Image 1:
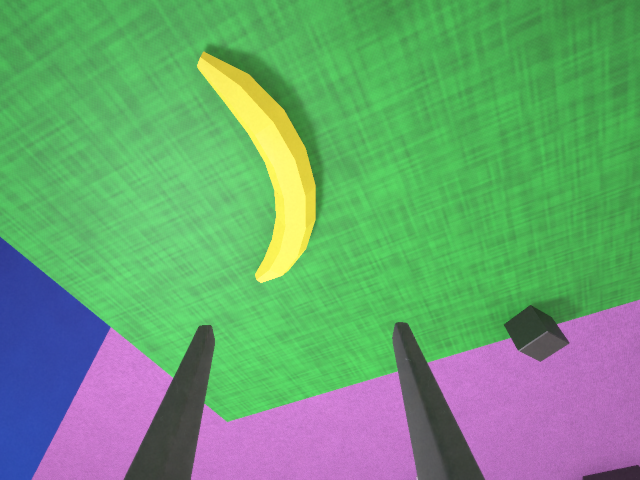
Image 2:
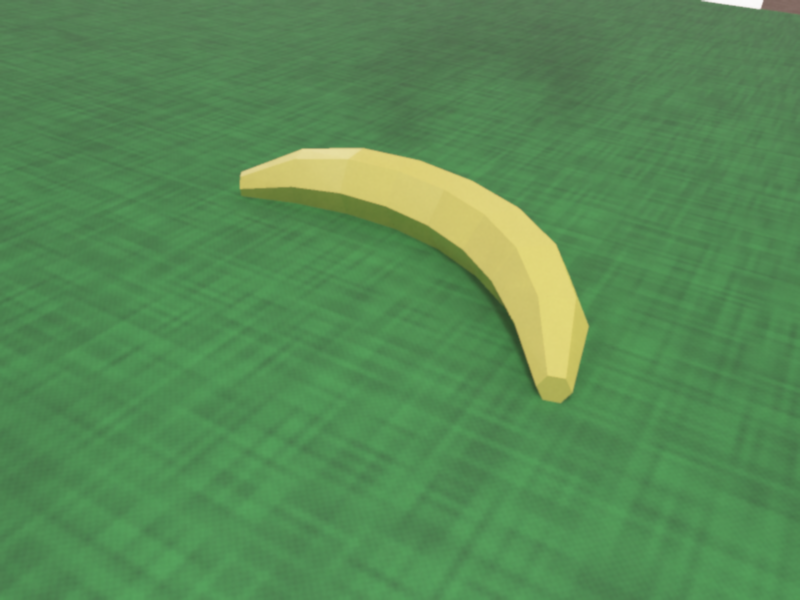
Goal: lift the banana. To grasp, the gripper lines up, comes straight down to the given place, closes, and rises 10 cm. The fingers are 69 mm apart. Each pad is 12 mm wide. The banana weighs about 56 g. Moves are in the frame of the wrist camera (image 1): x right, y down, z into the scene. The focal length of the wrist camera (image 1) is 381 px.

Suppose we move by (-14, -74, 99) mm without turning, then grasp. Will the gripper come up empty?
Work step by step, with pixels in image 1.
Open fingertips: (235, 179) and (342, 179)
Their height above the table: 3 mm
Way in: clear.
The fingers overlap it by 19 mm from their tips.
Width at the pads: 27 mm
Once gripped, the pads press on it about 5° from head-on.
Weight: about 56 g
Center of mass: (280, 189), 10 mm horizontally from the middle of where it's gripped
The pads can hold that.
Answer: No.

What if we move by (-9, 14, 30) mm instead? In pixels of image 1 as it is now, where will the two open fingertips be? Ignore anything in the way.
(212, 347) and (361, 344)

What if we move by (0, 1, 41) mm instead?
(237, 314) and (377, 312)

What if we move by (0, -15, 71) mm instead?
(248, 275) and (369, 274)

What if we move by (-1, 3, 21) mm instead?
(224, 328) and (381, 325)

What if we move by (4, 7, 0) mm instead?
(223, 352) and (402, 349)

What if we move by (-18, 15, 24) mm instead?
(188, 353) and (343, 350)

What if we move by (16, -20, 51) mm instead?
(273, 269) and (405, 268)

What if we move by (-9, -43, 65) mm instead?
(230, 226) and (354, 225)
